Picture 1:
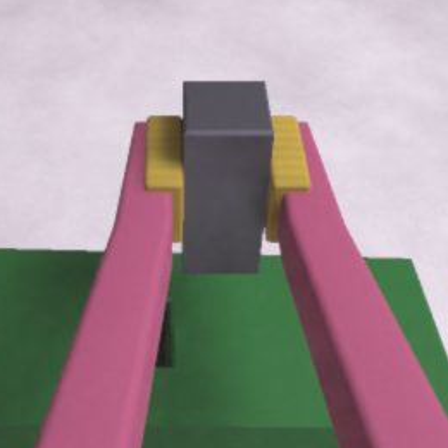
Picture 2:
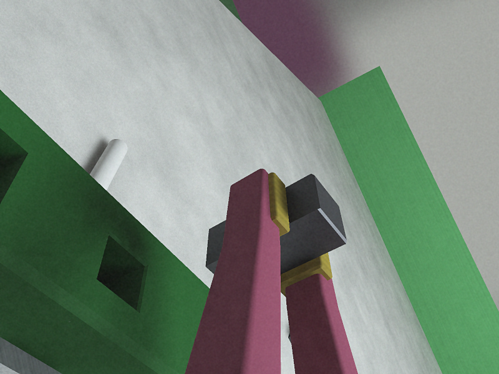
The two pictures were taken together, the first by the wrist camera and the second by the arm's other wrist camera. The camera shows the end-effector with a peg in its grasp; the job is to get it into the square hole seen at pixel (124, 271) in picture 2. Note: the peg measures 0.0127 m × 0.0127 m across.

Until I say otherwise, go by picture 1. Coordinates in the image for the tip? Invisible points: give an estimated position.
x=218, y=246
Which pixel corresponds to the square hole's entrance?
x=133, y=330
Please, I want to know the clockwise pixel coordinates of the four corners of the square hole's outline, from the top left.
x=97, y=298, x=170, y=300, x=172, y=365, x=93, y=364
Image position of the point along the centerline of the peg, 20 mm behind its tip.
x=223, y=161
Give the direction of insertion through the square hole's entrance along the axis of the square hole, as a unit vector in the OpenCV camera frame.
[-0.08, 0.78, 0.62]
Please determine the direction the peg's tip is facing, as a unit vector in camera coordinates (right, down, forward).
[0.00, 0.79, 0.62]
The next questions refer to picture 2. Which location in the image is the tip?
x=221, y=262
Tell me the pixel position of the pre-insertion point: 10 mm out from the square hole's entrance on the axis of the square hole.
x=157, y=256
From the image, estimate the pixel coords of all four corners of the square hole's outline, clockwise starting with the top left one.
x=110, y=233, x=146, y=265, x=138, y=309, x=98, y=278
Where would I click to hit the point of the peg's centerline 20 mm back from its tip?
x=288, y=228
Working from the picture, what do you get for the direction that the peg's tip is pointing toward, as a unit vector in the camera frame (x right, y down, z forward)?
[-0.81, 0.46, 0.36]
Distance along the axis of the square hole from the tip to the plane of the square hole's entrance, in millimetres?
19.0 mm
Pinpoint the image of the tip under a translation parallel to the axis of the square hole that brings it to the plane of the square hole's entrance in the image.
x=161, y=287
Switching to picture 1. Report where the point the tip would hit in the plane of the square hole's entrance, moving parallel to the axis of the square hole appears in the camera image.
x=206, y=312
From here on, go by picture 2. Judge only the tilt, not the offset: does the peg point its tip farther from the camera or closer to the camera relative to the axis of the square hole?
Farther
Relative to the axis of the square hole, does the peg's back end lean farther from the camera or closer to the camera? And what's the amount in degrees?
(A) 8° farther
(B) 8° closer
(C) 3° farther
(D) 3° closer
D
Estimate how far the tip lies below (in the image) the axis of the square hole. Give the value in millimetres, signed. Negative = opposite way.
7.6
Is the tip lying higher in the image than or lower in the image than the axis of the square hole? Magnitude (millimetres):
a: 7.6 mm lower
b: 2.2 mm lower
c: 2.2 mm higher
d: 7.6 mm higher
a
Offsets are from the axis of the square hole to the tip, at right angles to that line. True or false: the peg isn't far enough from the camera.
False
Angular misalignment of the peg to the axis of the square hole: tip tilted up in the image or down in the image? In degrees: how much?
3° down
